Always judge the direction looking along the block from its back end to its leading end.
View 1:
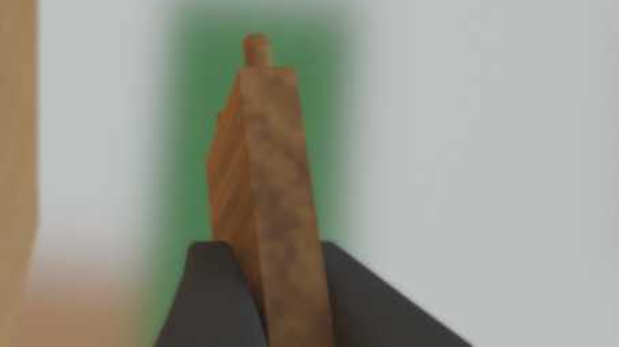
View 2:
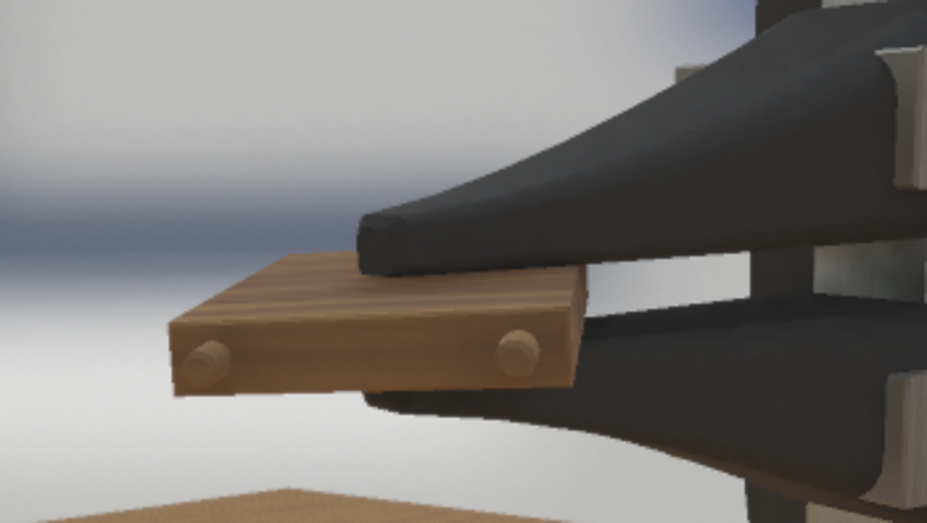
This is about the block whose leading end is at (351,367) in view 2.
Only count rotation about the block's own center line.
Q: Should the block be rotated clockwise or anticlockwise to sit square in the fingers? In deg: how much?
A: Anticlockwise, 2°

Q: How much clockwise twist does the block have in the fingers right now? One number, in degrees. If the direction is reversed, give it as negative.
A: 2
